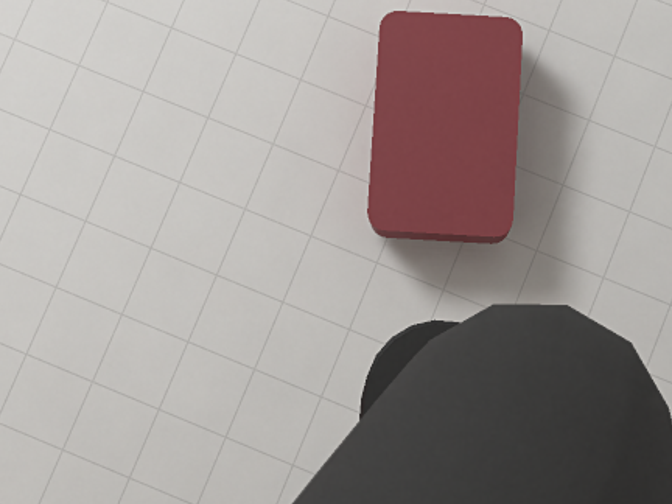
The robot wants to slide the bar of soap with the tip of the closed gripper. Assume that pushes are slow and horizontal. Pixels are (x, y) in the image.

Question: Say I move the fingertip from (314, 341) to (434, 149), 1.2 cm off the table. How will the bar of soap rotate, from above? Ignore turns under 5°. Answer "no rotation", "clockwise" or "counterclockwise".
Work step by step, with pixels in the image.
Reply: In the image, it goes mostly up.
The center of mass is at (445, 128).
The push's line passes through the center of mass.
Pushing up, through the center of mass, slides it with almost no turn.
Answer: no rotation
